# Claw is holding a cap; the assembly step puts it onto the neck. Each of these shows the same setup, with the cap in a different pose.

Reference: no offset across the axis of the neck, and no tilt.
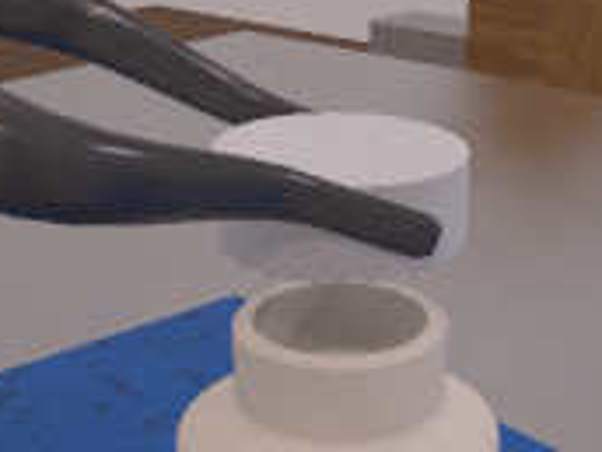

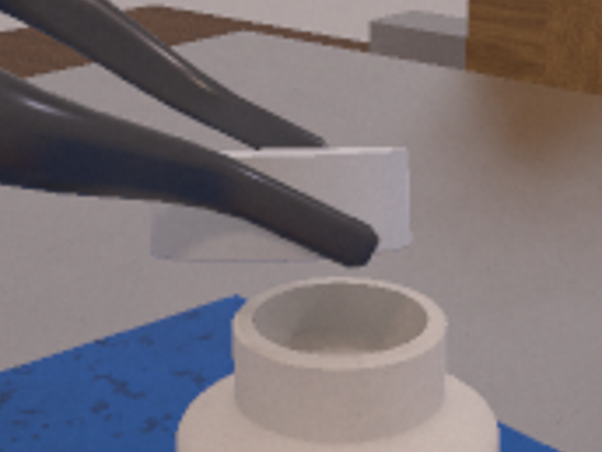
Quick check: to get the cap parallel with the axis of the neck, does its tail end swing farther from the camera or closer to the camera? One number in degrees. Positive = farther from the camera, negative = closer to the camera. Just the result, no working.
-15.4
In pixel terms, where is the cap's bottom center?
[282, 247]
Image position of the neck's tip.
[341, 316]

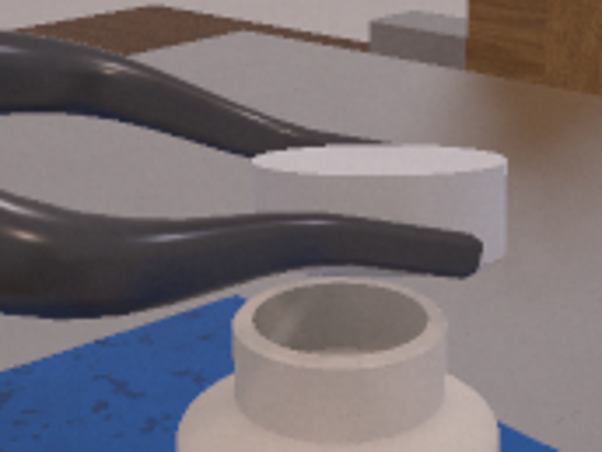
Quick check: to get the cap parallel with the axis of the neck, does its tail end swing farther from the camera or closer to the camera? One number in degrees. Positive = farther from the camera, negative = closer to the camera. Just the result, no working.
-10.2
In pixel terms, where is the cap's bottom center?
[381, 251]
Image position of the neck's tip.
[341, 316]
